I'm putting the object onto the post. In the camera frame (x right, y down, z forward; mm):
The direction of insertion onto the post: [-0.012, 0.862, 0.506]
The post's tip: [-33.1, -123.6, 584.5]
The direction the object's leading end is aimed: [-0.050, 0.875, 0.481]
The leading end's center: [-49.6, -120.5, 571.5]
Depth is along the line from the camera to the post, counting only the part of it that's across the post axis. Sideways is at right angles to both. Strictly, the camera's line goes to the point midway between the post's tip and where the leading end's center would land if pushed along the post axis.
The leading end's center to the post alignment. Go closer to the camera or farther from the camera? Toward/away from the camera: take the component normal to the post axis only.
farther
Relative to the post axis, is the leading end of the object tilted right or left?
left
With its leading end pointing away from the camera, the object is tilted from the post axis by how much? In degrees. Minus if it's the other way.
-1
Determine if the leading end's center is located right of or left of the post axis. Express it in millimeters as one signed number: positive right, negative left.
-17.4
